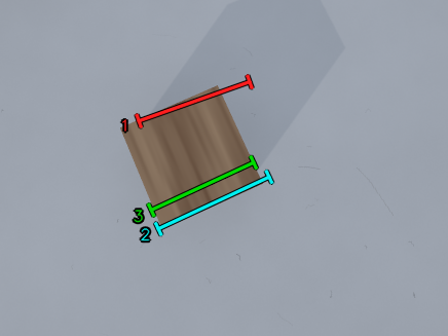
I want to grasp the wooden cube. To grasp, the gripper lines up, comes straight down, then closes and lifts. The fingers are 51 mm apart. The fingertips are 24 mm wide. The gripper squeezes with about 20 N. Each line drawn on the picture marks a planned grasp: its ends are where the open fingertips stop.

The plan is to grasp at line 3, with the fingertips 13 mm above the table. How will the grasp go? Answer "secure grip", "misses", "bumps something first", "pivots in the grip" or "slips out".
secure grip
